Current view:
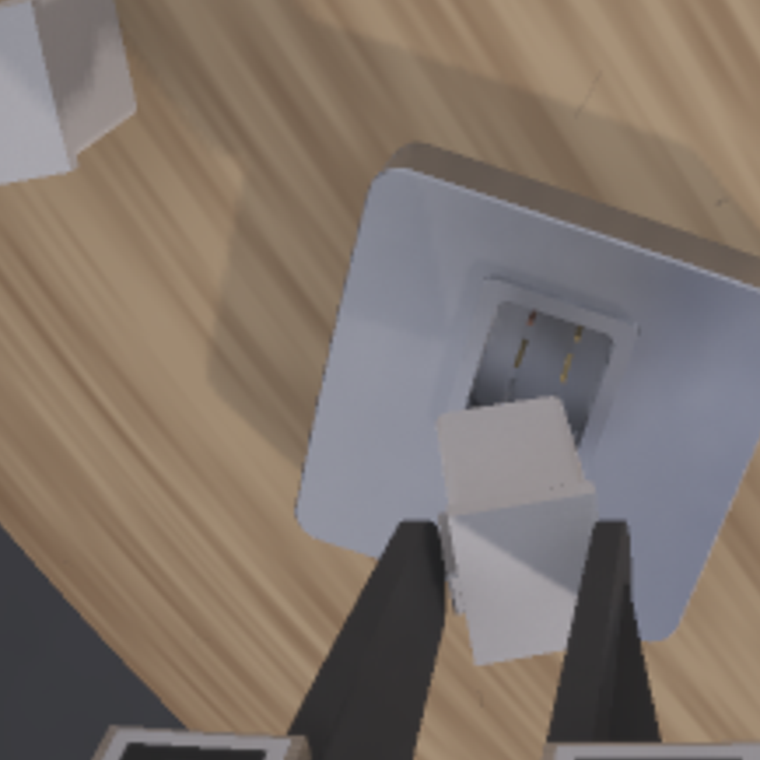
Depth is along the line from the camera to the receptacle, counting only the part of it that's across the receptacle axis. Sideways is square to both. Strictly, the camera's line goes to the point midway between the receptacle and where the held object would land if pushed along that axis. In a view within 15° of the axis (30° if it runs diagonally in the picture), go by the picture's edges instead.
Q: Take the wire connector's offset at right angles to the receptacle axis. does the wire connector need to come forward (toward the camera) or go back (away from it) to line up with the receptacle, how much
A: forward, 4.9 mm
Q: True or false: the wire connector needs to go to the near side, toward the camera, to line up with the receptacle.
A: True
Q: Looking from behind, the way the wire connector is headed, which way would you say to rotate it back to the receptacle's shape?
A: Clockwise.
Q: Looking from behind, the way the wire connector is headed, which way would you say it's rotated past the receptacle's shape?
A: Counterclockwise.
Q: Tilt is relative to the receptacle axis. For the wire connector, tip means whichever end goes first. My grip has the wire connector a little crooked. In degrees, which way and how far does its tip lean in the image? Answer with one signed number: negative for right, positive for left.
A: 17°
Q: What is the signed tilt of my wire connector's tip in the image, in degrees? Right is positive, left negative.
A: -17°
